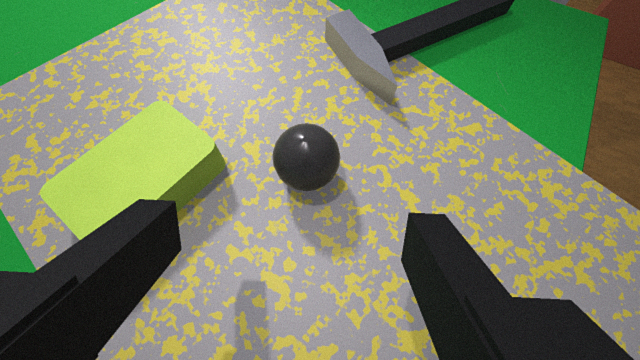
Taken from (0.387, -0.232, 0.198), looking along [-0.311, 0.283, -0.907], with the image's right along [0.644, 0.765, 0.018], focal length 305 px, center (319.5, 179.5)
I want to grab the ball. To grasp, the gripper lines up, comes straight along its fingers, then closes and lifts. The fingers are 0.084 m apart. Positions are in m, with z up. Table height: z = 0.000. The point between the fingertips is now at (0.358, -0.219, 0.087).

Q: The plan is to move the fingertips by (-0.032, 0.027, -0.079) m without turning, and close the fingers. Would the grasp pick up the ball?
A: No.

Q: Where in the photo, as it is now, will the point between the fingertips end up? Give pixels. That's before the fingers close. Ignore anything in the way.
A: (301, 200)

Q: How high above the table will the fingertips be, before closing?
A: 0.008 m

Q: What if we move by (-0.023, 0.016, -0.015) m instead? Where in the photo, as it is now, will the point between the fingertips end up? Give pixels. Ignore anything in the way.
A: (291, 180)

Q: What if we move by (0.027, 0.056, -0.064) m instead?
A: (402, 235)

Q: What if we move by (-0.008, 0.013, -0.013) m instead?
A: (306, 206)

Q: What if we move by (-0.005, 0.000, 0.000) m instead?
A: (282, 219)

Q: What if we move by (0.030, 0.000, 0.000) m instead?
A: (346, 296)

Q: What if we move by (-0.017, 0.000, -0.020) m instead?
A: (271, 213)

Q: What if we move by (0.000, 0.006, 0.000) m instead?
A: (305, 219)
